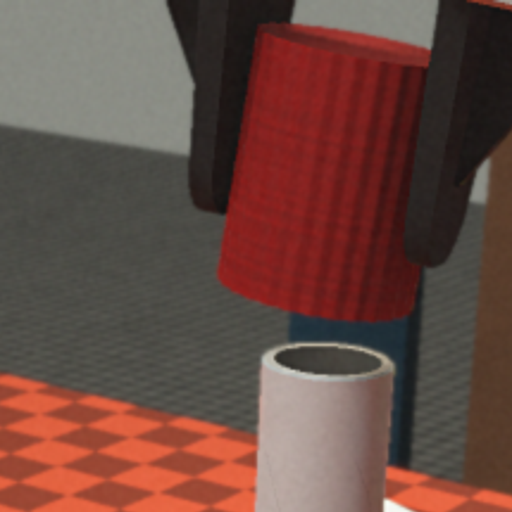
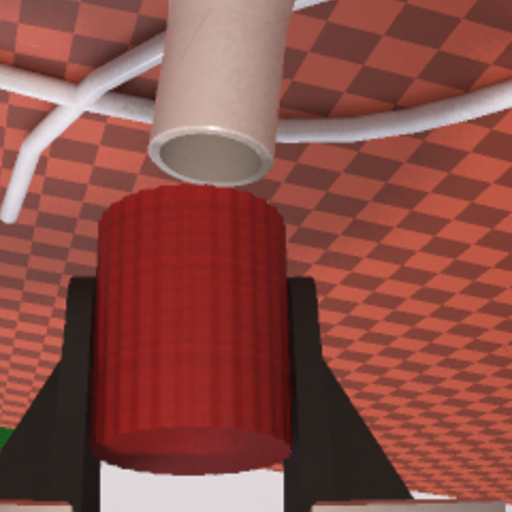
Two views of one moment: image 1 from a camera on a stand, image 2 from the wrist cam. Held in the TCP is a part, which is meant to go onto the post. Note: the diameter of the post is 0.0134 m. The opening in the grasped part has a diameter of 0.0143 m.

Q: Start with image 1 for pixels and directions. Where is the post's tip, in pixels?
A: [328, 360]
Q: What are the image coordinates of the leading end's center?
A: [314, 291]
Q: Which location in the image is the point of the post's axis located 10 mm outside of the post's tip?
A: [333, 263]
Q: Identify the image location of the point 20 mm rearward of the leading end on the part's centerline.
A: [351, 90]
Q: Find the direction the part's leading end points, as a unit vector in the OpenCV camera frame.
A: [-0.17, 0.91, 0.37]
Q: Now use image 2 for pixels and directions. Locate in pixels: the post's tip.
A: [210, 159]
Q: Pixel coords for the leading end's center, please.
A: [191, 228]
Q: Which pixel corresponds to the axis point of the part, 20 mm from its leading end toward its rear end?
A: [191, 410]
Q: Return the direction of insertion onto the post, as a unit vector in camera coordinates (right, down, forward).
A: [0.12, -0.94, 0.33]
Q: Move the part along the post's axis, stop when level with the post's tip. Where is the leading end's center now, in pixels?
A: [199, 166]
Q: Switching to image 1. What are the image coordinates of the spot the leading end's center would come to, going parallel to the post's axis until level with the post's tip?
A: [311, 363]
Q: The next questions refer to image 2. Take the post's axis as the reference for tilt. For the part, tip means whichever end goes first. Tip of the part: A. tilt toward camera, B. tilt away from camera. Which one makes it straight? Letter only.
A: A
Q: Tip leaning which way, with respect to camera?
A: Away from the camera.
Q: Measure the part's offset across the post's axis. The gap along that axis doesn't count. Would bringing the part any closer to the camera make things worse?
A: No
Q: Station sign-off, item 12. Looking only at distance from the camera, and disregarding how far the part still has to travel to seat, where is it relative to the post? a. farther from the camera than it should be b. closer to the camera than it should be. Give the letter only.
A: a
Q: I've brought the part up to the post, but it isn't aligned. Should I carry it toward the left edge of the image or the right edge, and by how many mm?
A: The right edge, 1.0 mm
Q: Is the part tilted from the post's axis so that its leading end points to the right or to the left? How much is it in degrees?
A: left, 7°
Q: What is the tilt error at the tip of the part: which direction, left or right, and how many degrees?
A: Left, 7°
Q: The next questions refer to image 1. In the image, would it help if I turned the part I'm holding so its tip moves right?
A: Yes
